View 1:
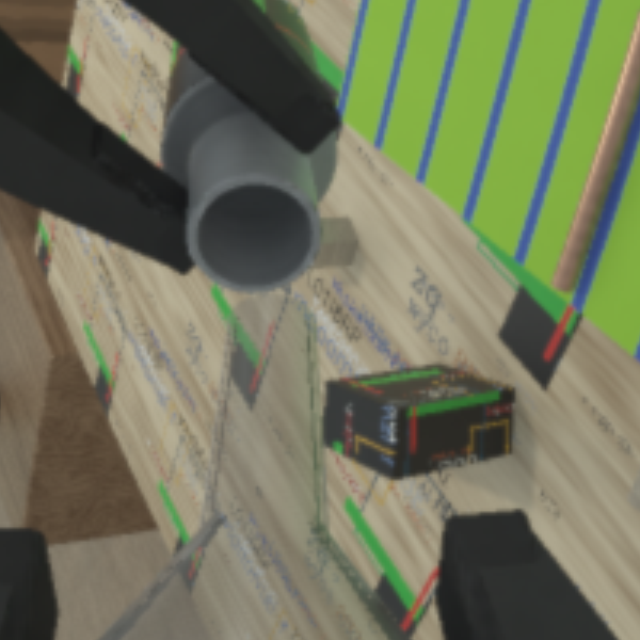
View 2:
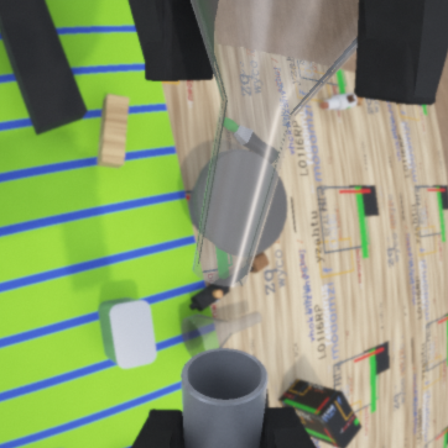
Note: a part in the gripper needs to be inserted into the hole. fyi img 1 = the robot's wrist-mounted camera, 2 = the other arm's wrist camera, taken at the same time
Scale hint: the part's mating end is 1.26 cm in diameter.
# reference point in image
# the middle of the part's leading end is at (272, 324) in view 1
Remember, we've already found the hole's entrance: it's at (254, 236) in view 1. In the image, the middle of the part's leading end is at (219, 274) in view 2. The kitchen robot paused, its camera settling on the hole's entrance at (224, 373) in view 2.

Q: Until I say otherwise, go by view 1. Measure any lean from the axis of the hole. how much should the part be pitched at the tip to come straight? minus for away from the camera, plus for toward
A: -11.8°
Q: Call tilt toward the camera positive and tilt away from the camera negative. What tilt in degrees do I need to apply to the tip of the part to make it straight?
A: -11.8°
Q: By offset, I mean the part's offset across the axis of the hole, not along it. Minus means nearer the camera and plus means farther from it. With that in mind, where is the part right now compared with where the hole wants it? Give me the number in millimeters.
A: -1 mm
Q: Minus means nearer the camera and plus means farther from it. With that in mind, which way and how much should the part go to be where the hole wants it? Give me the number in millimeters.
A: +1 mm
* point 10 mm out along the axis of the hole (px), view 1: (257, 273)
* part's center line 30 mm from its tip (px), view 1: (263, 540)
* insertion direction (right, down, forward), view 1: [-0.01, -0.34, 0.94]
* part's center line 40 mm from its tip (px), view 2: (271, 51)
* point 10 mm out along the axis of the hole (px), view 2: (225, 335)
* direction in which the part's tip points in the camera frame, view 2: [-0.21, 0.93, 0.31]
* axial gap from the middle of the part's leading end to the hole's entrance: 24 mm
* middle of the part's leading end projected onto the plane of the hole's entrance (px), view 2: (217, 372)
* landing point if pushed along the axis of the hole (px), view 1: (264, 230)
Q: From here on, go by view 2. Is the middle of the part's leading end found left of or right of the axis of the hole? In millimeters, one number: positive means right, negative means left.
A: -1
